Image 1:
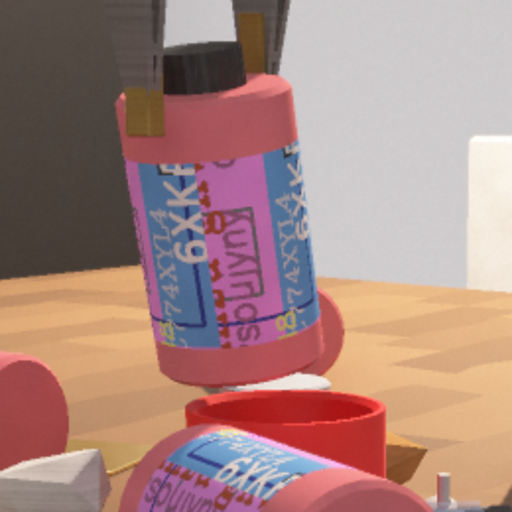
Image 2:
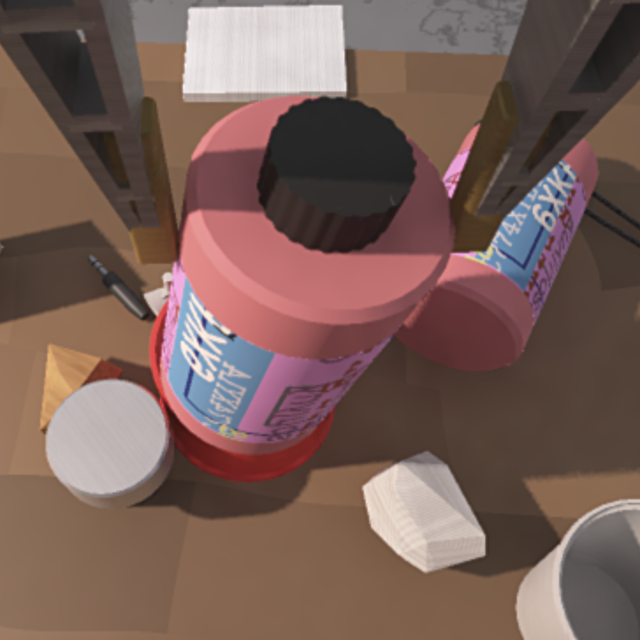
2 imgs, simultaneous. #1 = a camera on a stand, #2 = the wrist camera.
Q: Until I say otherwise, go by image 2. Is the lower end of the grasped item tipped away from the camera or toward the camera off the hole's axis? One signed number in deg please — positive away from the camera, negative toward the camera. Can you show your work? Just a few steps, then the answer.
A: Lower end at (247, 371)
50 mm back along its center line: (281, 293)
If it were straight, that would be at (244, 288)
The difference has a component of 4.7 px toward the camera
At about 3.45 px/mm, that's 4.7 / 3.45 = 1.4 mm
Its top leans asin(1.4 / 50) = 2° that way, so its lower end points away from the camera
Answer: +2
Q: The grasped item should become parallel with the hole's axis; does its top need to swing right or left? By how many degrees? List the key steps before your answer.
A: Lower end at (247, 371)
50 mm back along its center line: (281, 293)
If it were straight, that would be at (244, 288)
The difference has a component of 36.9 px right
At about 4.01 px/mm, that's 36.9 / 4.01 = 9.2 mm
Its top leans asin(9.2 / 50) = 11° that way, so its lower end points left
Answer: Left, 11°
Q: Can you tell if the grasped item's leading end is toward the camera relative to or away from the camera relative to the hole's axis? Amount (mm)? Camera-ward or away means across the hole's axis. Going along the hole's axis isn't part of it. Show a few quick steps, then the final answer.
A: Image 2: lower end at (247, 371), hole at (245, 344)
Image 1: lower end at (242, 362), hole at (286, 406)
Let g be the gap along the axis, d the offset away from image 2's camera, and s the offset to the right in image 2
s ≈ 0.3 mm
In image 2 it looks -8.4 mm out along the axis: 0.45 g + 0.89 d = -8.4
In image 1 it looks 14.6 mm out along the axis: 0.98 g - 0.09 d - 0.15 s = 14.6
Solving: g = 13.5 mm, d = -16.2 mm
Answer: Toward, 16.2 mm
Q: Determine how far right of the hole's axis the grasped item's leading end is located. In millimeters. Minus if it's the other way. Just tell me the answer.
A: +0.3
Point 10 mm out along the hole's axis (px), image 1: (285, 376)
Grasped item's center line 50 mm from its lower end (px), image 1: (221, 214)
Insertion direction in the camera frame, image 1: [-0.02, 0.96, 0.27]
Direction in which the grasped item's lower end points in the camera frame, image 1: [0.08, 0.90, 0.42]
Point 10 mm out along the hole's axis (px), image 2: (245, 331)
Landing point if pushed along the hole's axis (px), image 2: (248, 388)
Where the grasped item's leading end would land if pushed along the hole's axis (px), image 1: (243, 402)
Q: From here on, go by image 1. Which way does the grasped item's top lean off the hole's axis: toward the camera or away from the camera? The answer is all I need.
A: Toward
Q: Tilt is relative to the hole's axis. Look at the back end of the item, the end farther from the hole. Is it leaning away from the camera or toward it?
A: Toward it
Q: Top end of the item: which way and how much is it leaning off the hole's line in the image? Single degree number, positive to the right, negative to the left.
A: -7°
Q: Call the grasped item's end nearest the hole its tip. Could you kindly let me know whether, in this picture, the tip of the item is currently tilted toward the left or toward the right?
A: The tip is tilted toward the right.
